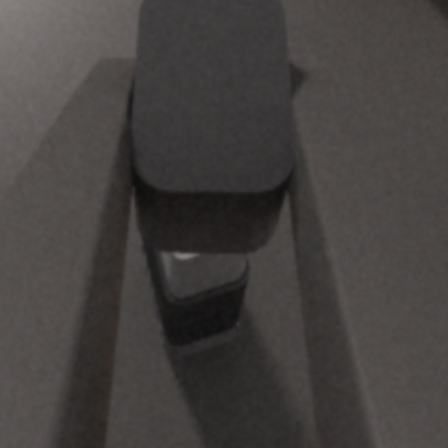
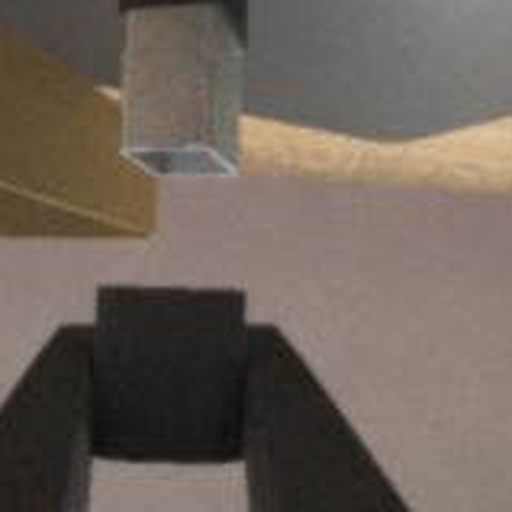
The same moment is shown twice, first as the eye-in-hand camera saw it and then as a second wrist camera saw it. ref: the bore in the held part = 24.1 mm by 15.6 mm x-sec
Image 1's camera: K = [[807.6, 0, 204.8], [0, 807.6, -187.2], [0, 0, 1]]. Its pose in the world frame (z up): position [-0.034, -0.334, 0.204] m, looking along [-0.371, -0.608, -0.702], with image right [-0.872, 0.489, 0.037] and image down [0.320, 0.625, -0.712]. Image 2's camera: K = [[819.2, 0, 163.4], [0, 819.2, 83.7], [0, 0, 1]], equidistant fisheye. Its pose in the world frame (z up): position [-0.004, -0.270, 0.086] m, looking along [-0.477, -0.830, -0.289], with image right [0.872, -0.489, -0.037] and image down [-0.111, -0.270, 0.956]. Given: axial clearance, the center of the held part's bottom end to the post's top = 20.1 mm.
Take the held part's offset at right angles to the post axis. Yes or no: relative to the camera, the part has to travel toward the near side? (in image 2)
No
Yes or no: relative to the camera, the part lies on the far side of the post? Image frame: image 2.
No
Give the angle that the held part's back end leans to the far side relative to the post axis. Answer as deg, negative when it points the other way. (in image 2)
0
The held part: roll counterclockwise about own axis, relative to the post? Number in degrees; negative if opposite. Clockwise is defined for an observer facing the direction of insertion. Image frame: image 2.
-17
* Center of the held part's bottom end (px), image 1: (206, 150)
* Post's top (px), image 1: (196, 180)
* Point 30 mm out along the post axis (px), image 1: (202, 100)
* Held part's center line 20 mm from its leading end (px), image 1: (211, 89)
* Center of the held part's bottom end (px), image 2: (171, 292)
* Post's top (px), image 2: (182, 163)
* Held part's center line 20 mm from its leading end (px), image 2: (166, 426)
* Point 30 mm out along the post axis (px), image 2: (175, 358)
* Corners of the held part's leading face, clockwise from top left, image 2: (93, 283), (250, 288), (232, 297), (108, 293)
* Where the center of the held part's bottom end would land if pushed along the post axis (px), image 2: (175, 159)
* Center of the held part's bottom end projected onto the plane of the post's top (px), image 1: (202, 199)
